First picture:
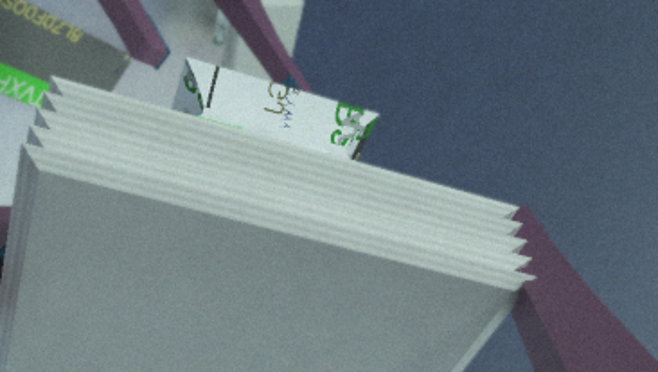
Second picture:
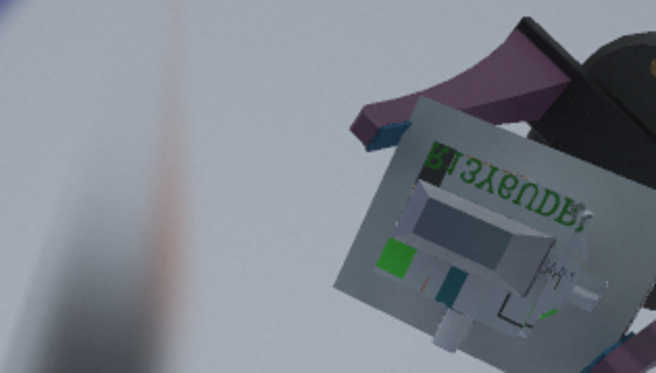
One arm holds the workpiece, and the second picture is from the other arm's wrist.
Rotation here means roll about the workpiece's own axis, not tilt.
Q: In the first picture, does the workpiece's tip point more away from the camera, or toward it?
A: Away

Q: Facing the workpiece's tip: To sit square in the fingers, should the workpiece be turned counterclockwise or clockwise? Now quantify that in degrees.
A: 20 degrees clockwise
